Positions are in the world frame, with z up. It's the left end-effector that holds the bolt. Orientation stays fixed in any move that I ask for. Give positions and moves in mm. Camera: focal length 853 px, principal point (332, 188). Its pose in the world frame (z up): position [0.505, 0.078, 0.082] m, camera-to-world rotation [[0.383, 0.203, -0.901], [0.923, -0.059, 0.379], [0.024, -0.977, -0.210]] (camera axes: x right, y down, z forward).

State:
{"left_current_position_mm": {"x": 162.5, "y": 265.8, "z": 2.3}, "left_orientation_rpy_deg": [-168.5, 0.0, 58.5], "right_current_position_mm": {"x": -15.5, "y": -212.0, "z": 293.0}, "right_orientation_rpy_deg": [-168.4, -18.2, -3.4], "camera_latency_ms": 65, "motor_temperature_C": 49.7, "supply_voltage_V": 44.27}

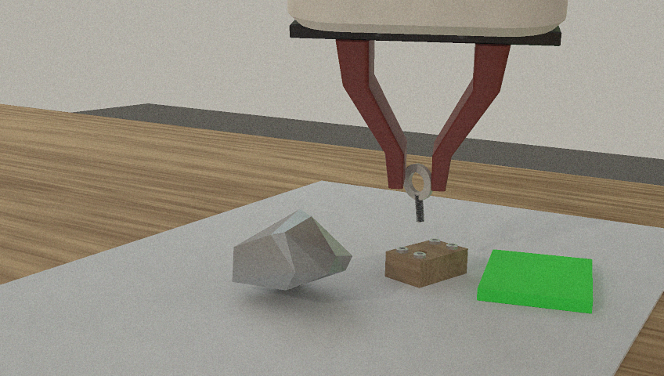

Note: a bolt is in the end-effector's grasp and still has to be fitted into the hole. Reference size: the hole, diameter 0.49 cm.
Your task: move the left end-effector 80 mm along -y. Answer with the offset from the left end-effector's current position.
{"x": 0.0, "y": -80.0, "z": 0.0}
